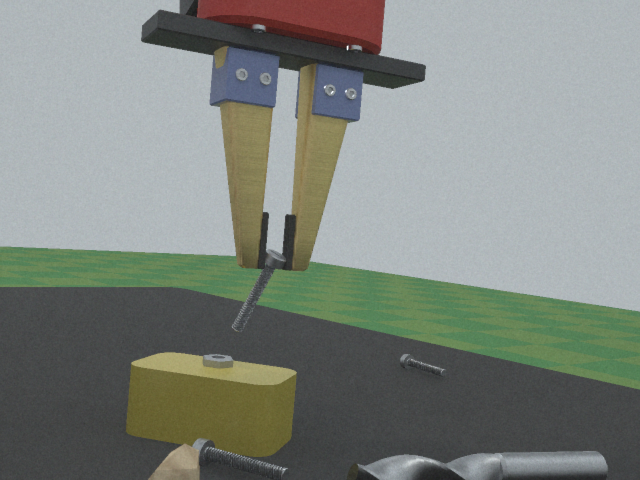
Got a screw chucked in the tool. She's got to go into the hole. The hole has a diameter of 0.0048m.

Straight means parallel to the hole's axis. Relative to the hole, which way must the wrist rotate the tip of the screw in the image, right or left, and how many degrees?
Right, 21.8 degrees
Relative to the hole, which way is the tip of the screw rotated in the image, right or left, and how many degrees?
Left, 21.8 degrees
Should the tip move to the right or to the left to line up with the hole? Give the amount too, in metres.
0.0053 m left
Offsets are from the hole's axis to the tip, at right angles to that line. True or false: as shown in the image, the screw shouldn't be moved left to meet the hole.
False
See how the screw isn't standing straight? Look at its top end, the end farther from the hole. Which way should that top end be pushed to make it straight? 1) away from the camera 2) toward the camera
1
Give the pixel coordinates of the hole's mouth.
(218, 357)
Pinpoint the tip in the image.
(236, 329)
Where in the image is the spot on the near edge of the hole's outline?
(218, 358)
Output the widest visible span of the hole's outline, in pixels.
14
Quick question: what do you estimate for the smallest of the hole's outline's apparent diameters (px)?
3
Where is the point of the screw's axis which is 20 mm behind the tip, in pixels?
(262, 280)
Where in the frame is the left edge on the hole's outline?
(211, 356)
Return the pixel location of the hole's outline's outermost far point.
(218, 355)
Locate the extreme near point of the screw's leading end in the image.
(235, 331)
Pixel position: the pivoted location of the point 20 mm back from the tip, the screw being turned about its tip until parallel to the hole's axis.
(241, 271)
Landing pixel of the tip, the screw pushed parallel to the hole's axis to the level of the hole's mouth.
(234, 355)
